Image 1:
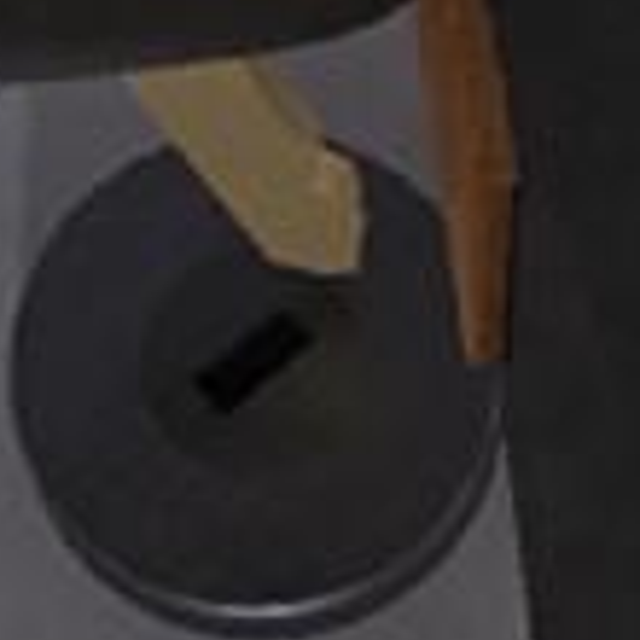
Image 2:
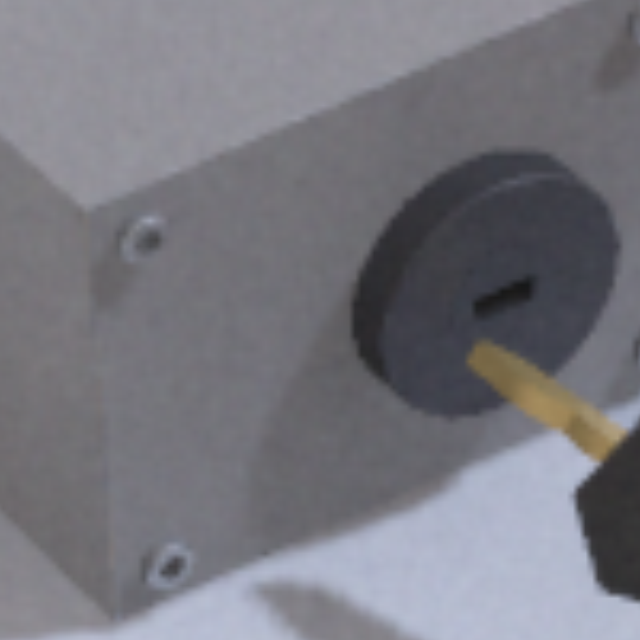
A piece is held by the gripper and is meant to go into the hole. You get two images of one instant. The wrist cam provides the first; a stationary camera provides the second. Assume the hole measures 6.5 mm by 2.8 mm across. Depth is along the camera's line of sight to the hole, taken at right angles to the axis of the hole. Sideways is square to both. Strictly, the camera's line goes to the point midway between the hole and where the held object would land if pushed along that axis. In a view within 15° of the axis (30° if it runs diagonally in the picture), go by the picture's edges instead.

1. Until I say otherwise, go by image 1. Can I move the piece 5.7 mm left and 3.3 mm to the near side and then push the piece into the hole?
No. Tilt the piece's back end 11° right, pivoting on its tip. Roll it 37° counterclockwise, as seen from its back end. Then make that move, and guide it straight in.
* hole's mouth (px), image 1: (252, 360)
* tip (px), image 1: (340, 249)
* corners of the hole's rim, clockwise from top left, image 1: (188, 379), (281, 302), (316, 342), (222, 419)
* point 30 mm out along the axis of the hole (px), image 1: (201, 146)
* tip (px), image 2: (477, 353)
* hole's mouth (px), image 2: (503, 299)
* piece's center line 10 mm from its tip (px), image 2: (558, 409)
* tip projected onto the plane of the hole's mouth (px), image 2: (444, 325)
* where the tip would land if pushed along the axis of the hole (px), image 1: (346, 282)
